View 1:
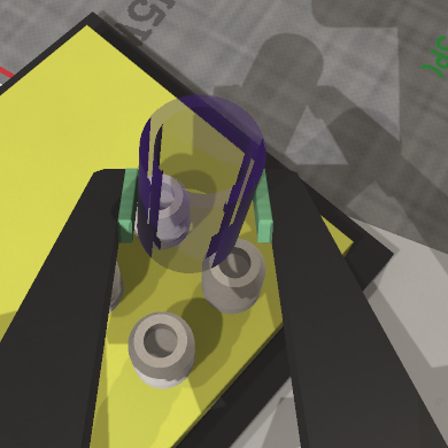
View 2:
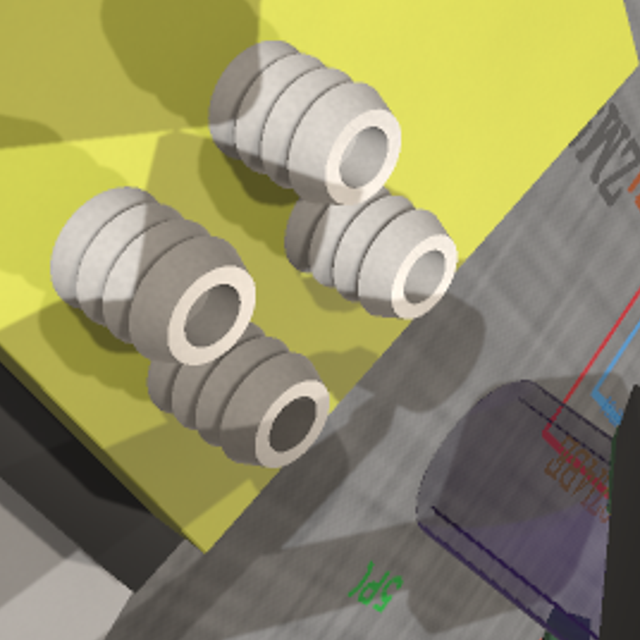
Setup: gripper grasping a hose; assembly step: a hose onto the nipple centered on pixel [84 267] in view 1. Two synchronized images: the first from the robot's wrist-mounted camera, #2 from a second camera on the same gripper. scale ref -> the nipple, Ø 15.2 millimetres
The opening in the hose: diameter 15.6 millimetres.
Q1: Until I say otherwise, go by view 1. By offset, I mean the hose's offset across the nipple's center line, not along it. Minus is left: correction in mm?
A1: -23.6 mm

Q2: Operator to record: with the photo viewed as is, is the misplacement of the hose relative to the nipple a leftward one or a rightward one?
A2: Rightward

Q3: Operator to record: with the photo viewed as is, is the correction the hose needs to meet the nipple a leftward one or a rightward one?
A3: Leftward

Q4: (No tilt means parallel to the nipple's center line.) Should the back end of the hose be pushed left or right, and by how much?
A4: Left, 4.6°
